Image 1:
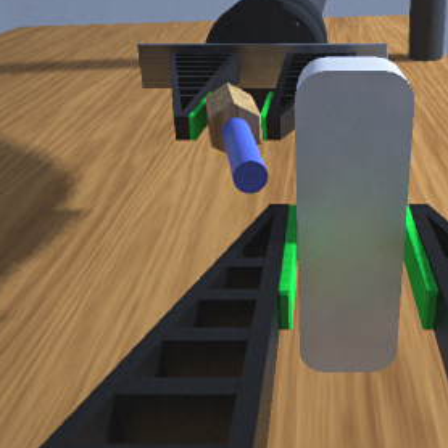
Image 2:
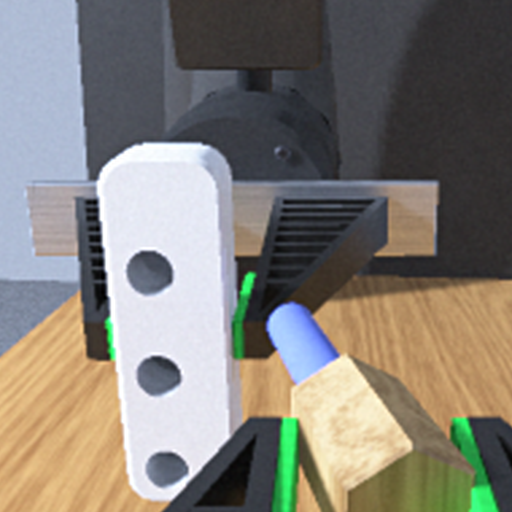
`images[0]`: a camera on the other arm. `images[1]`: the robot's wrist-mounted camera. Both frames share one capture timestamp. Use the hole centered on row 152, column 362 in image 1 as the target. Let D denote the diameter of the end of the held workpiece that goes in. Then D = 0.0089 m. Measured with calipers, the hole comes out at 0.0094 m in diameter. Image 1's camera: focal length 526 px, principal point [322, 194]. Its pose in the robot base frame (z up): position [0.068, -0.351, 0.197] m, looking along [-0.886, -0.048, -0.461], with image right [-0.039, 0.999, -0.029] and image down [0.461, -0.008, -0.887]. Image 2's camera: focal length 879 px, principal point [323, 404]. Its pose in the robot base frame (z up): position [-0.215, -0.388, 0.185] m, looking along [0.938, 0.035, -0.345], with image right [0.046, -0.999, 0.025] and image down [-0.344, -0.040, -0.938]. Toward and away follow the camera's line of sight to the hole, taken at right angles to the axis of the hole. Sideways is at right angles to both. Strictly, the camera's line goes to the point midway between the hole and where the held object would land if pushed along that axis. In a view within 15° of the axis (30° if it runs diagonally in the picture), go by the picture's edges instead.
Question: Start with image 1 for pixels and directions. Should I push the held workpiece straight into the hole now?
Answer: Not yet. Swing the held workpiece's back end 13.6° right, pivoting on its tip. Move the held workpiece 26.7 mm right and 11.4 mm towards the camera. Then slide it straight in.

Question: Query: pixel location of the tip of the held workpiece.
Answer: [250, 177]

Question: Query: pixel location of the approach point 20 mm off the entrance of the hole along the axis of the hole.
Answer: [357, 128]

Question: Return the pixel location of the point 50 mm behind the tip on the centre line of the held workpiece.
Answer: [233, 124]

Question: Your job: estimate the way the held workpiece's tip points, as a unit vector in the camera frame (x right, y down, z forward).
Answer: [0.24, 0.39, -0.89]

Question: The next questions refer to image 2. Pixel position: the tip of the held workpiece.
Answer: [291, 325]

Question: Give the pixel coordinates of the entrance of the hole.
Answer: [149, 273]

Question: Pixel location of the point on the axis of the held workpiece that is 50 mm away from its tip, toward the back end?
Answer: [359, 436]

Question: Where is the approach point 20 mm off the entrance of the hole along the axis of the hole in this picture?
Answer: [128, 304]

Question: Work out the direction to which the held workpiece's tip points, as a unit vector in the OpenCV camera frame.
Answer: [-0.23, -0.39, 0.89]

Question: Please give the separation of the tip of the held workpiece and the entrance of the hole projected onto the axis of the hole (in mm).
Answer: 5.8 mm

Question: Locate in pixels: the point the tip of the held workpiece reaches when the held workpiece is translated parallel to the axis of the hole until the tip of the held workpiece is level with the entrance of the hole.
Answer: [292, 316]

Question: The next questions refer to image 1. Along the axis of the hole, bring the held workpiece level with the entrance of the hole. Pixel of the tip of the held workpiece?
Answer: [247, 186]

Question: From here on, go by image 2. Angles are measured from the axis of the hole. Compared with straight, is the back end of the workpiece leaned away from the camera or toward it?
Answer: Toward the camera

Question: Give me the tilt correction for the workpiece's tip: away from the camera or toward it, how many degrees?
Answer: Toward the camera, 5.4°
